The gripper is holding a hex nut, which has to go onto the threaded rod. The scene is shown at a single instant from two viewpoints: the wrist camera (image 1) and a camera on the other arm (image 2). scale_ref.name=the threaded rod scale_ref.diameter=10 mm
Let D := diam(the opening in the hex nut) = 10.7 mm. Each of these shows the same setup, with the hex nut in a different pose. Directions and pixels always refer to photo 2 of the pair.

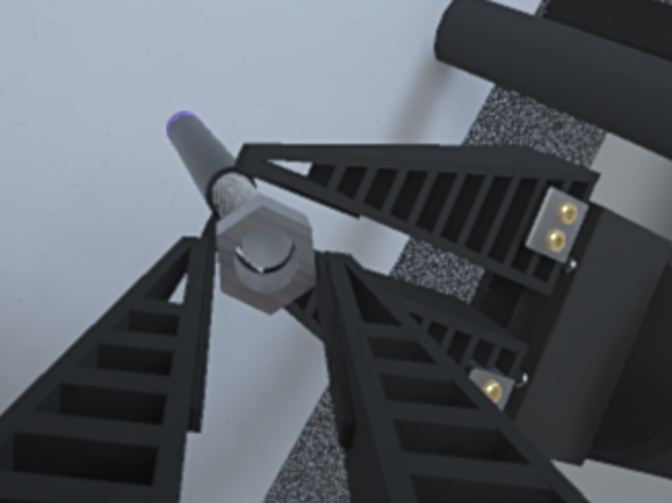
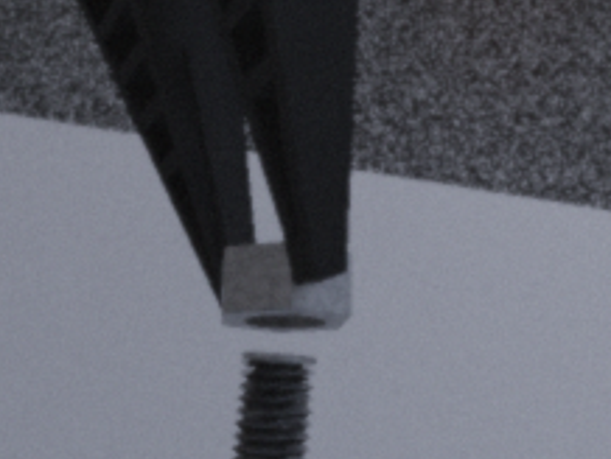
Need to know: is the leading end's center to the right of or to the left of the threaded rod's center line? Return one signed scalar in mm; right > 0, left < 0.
0

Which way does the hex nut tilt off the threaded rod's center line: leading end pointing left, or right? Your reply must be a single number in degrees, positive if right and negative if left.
4

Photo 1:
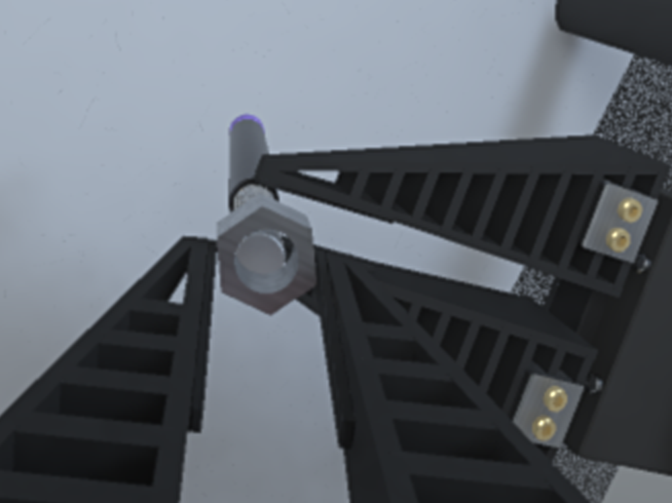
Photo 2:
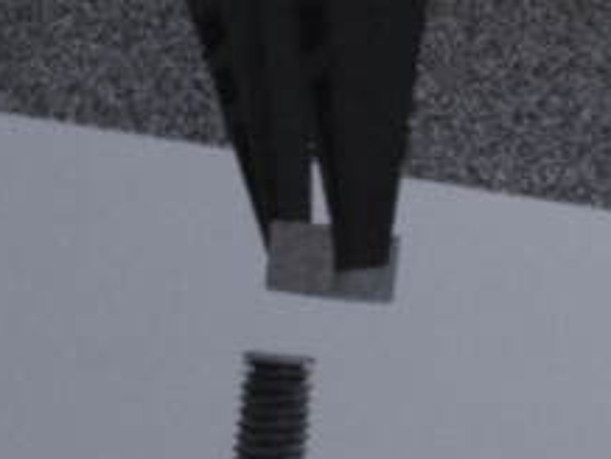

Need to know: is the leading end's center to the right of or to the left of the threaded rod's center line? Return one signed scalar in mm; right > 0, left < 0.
5

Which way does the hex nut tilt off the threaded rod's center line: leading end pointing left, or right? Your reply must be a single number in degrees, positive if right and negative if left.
-1

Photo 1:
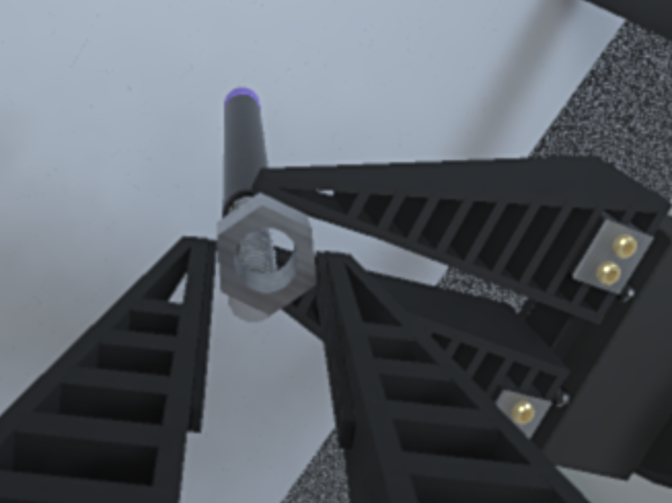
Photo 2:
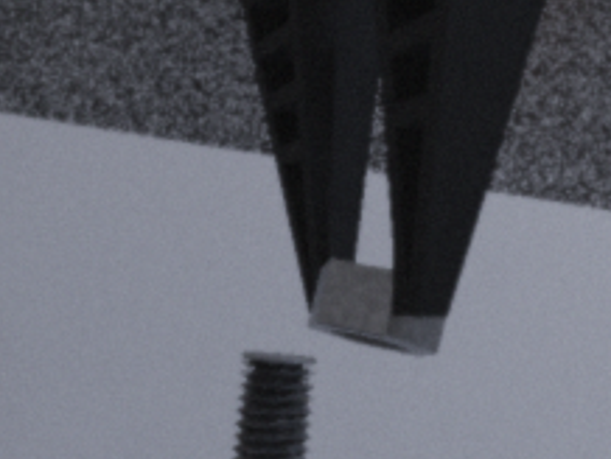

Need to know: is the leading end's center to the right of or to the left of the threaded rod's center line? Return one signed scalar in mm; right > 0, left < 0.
11

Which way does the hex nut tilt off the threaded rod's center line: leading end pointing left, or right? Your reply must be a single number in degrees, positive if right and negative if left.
-9

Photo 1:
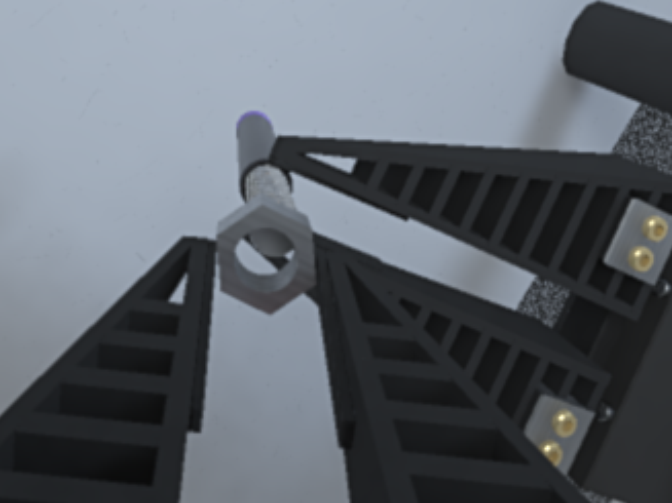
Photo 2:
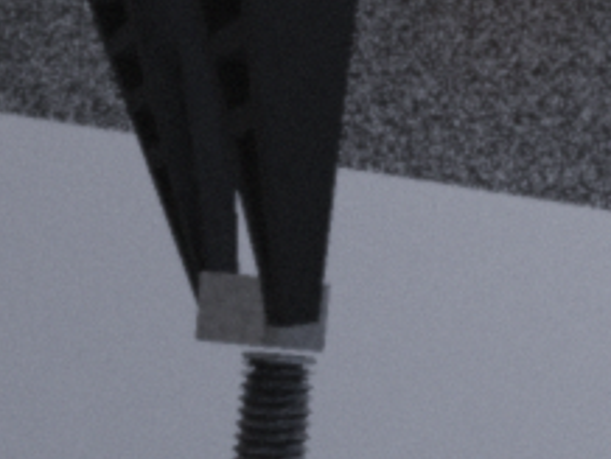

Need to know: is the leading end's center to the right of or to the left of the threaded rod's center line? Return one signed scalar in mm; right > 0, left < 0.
-3

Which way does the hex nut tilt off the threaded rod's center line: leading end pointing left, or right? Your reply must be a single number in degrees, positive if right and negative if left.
0
